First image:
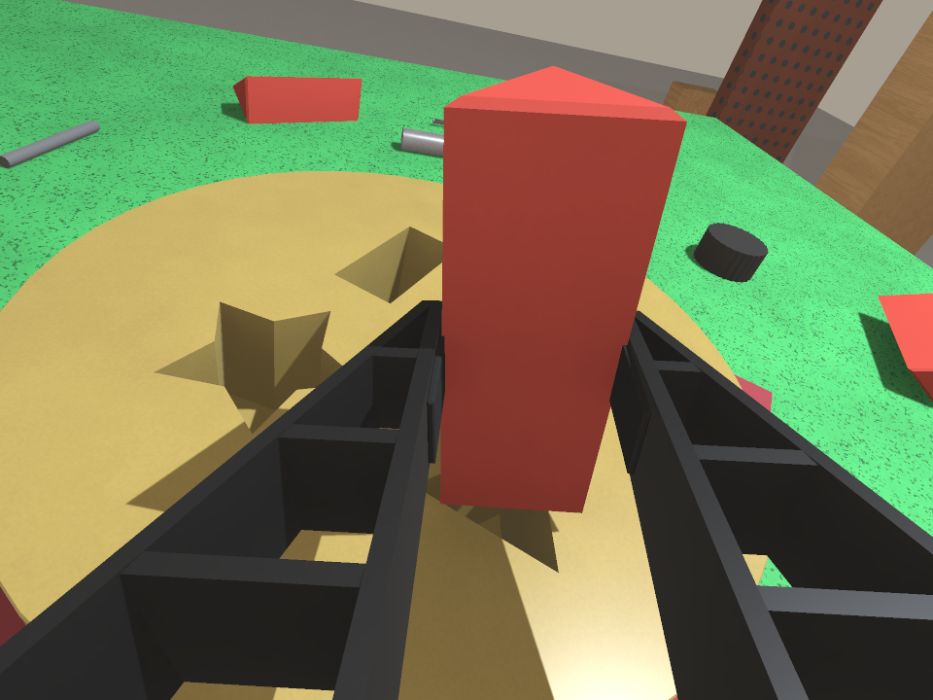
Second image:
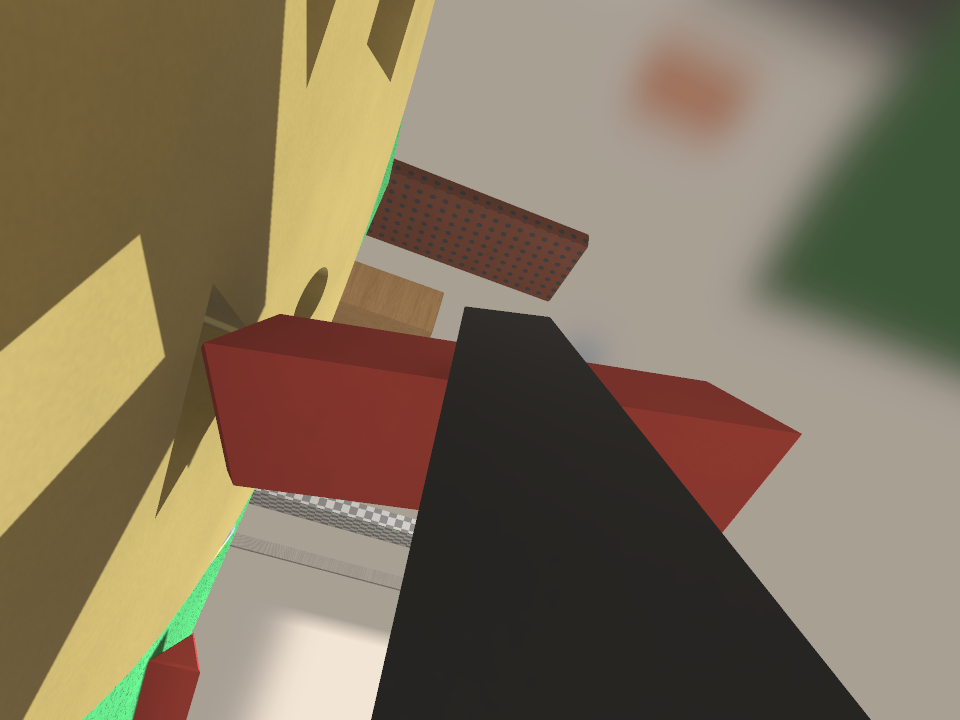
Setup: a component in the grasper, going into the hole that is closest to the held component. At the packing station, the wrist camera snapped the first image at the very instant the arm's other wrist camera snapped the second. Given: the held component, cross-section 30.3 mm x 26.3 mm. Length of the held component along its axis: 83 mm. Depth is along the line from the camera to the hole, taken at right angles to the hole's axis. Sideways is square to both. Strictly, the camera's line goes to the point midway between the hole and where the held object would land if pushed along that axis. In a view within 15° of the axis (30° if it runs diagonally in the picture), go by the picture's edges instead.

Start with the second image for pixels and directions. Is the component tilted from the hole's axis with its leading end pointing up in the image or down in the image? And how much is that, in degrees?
Down, 9°
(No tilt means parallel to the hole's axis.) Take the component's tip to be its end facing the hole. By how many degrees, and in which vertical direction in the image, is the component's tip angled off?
9° down
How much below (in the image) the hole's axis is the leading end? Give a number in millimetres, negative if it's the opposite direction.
-1.2
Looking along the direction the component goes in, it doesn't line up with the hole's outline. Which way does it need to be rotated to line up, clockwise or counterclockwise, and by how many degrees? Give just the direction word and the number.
clockwise 24
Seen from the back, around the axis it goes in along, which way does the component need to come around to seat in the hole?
Clockwise
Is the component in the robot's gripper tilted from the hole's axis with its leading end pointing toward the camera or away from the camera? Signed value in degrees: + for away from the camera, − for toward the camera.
+6
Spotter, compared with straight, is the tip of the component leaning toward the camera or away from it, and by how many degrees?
Away from the camera, 6°
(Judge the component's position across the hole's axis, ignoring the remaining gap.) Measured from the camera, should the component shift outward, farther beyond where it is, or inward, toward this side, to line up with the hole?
Inward
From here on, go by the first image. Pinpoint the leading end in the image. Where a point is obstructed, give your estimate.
[510, 479]
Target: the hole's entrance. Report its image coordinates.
[503, 493]
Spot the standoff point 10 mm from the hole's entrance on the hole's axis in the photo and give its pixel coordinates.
[515, 466]
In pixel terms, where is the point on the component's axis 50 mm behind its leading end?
[534, 292]
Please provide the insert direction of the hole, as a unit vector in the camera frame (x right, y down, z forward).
[-0.23, 0.74, 0.63]
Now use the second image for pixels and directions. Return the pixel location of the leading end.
[235, 379]
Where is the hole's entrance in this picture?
[213, 381]
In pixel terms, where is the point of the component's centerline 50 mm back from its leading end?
[549, 426]
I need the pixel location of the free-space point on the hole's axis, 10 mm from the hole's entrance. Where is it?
[279, 401]
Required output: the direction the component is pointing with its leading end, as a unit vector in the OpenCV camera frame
[-0.98, -0.16, -0.08]
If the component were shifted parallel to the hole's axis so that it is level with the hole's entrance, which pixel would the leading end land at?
[220, 375]
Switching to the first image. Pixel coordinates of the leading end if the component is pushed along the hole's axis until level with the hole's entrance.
[507, 484]
